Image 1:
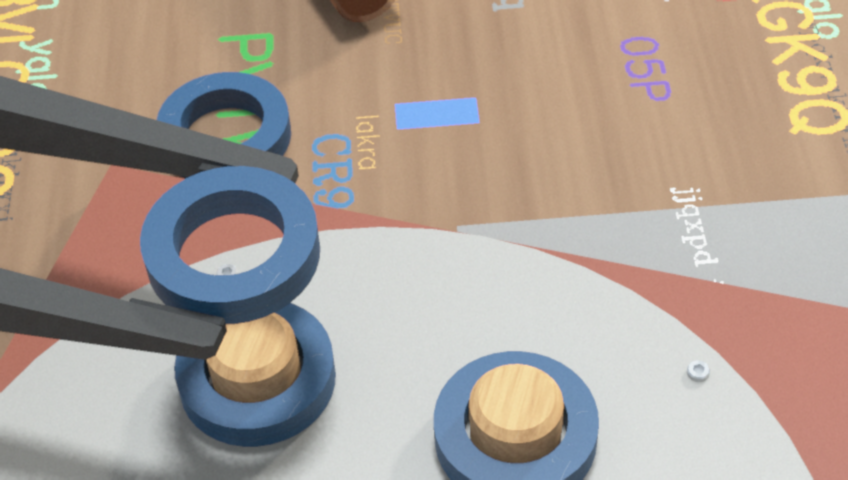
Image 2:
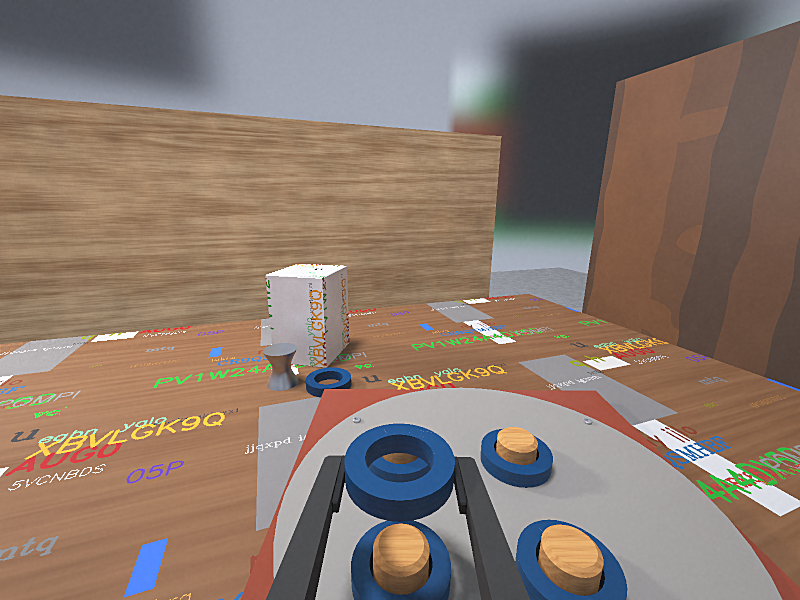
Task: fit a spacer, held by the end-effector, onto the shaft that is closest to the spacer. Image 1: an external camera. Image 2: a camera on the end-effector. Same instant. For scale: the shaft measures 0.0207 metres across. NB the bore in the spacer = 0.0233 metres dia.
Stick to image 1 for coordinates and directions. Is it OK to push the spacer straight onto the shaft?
Yes. It's lined up and straight, so push it straight on.
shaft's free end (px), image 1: [249, 339]
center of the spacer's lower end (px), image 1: [233, 255]
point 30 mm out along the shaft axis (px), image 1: [230, 256]
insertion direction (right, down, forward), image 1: [0.04, 0.64, 0.77]
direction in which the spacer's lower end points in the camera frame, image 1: [0.04, 0.64, 0.77]
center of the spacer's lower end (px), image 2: [399, 475]
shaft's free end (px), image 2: [401, 543]
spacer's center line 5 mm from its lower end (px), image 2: [399, 463]
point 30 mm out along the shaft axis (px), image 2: [402, 475]
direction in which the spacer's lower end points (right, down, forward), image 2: [-0.01, 0.96, 0.27]
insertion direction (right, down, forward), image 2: [-0.01, 0.96, 0.27]
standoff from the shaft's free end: 29 mm
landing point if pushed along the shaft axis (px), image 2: [398, 543]
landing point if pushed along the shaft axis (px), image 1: [251, 337]
